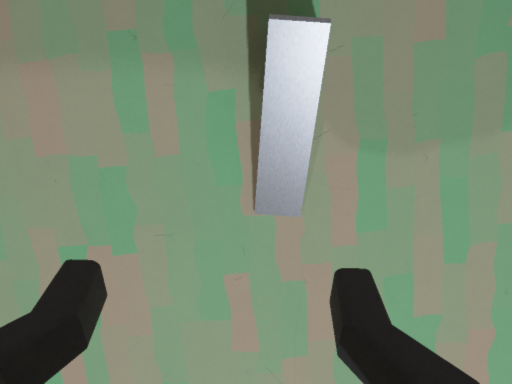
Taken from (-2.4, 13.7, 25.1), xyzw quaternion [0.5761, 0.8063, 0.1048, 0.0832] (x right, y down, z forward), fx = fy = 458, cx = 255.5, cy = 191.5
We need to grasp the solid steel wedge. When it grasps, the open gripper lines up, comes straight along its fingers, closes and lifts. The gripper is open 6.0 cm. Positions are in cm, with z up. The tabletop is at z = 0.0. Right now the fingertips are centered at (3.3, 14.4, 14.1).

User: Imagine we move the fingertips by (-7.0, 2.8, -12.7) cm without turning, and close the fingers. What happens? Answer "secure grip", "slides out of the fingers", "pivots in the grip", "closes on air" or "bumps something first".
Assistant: bumps something first

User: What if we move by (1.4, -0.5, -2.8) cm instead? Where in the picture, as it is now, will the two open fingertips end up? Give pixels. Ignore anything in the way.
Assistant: (106, 275) and (288, 281)

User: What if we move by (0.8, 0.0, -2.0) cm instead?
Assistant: (120, 274) and (313, 280)

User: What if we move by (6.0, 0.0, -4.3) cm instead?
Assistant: (104, 363) and (259, 368)

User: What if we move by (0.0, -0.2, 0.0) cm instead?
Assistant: (95, 278) and (323, 285)

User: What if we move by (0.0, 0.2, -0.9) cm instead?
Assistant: (122, 269) and (335, 276)

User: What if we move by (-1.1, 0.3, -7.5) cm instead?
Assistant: (177, 179) and (321, 183)

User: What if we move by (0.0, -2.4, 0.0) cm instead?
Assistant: (15, 253) and (246, 260)
